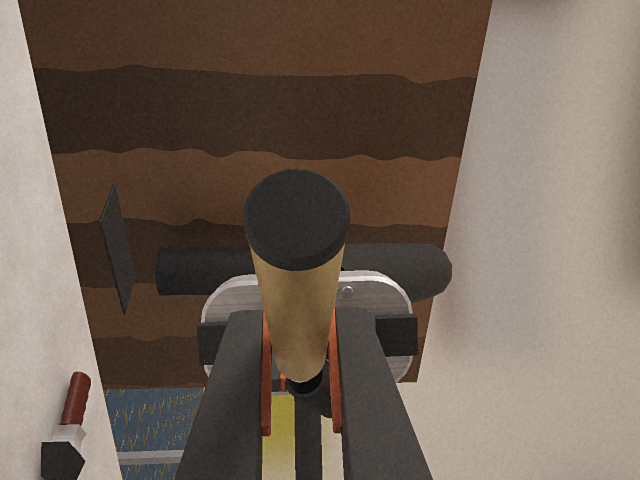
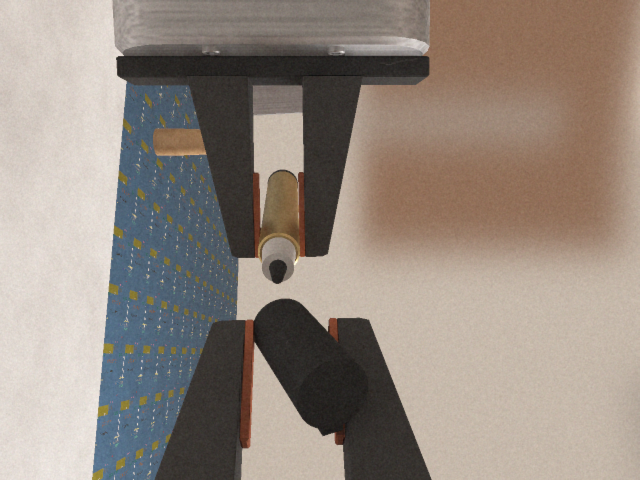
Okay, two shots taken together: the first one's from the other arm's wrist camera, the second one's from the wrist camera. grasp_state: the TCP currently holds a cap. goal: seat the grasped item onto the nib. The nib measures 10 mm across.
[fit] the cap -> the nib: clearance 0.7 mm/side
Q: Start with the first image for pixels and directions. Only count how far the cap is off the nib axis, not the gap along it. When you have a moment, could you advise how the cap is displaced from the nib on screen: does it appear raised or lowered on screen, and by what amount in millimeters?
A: Raised, 2.5 mm

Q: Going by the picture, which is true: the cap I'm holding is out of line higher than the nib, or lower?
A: higher

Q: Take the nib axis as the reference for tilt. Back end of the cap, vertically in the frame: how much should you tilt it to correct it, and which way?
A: 4.4°, up

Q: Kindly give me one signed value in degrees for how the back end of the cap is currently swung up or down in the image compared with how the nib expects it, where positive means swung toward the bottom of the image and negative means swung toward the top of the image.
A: +4.4°

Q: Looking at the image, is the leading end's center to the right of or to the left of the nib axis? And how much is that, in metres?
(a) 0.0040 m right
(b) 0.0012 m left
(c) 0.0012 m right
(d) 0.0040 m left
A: c

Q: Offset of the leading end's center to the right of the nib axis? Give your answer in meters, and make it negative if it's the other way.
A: 0.0012

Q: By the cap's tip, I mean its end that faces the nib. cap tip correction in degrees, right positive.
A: 19.3
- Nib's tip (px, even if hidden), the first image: [300, 370]
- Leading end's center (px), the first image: [304, 375]
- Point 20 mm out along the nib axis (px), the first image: [300, 383]
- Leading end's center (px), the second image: [281, 326]
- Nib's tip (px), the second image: [277, 278]
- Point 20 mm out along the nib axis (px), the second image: [275, 316]
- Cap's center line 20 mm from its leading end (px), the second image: [312, 366]
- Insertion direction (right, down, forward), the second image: [-0.06, -0.37, 0.93]
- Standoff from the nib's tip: 0.0202 m
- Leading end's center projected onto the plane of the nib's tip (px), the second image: [282, 287]
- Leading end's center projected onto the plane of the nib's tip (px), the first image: [304, 361]

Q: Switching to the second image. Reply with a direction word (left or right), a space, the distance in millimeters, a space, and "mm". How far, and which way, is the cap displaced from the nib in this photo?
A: right 1.4 mm

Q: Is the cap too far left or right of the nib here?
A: right

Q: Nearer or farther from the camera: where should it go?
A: nearer

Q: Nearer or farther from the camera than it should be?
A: farther
